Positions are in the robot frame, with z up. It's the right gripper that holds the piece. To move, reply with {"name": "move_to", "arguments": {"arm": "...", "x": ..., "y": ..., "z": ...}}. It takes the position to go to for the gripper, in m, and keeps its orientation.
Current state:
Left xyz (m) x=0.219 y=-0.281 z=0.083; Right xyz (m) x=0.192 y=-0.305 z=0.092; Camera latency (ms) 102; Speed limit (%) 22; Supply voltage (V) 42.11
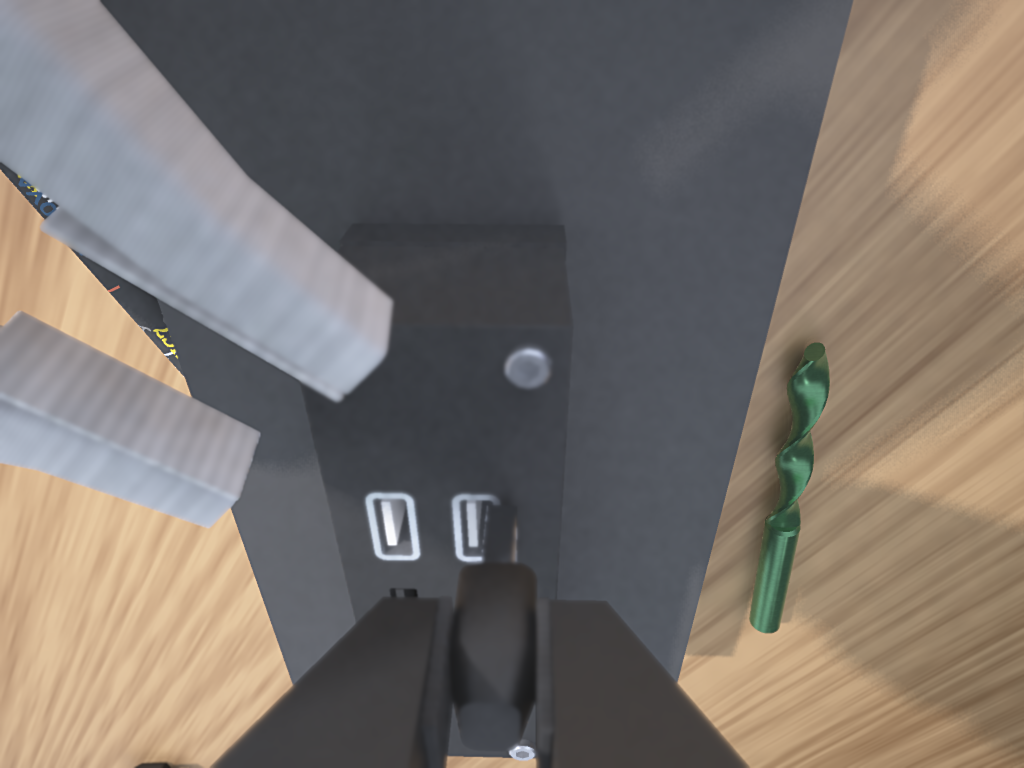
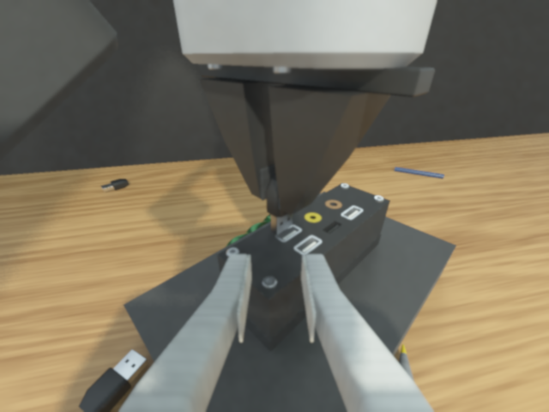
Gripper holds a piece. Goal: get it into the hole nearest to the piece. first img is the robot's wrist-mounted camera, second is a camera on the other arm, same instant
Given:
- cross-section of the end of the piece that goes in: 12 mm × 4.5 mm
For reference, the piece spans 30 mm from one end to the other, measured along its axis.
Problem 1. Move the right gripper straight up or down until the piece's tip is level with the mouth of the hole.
{"name": "move_to", "arguments": {"arm": "right", "x": 0.192, "y": -0.305, "z": 0.090}}
